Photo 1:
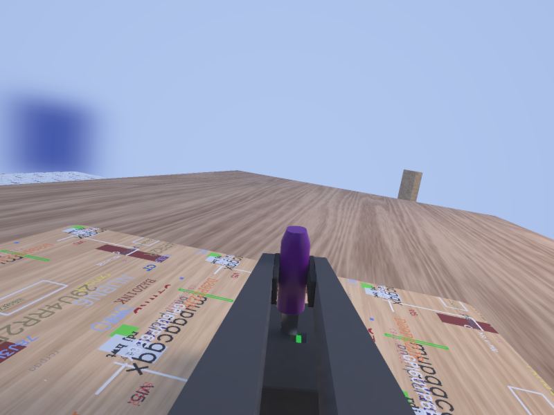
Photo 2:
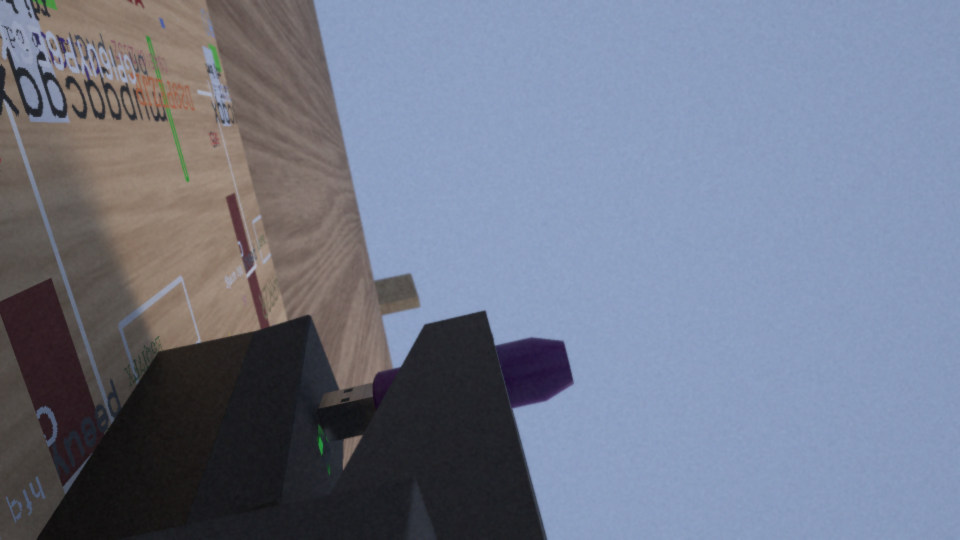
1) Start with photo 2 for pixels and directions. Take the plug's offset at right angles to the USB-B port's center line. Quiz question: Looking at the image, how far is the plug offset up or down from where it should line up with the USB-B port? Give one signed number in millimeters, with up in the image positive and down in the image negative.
+5.9 mm
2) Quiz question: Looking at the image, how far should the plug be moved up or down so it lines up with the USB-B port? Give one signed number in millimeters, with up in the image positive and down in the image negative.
-5.9 mm
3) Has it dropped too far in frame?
No
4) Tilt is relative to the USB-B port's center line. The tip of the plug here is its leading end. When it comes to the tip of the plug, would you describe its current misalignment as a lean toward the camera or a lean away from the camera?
Away
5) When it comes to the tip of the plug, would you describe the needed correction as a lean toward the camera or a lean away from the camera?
Toward
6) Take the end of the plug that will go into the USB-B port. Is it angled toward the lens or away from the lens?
Away from the lens
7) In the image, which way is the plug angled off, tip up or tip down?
Tip up
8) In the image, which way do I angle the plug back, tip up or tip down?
Tip down
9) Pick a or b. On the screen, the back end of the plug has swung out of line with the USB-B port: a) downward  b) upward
a
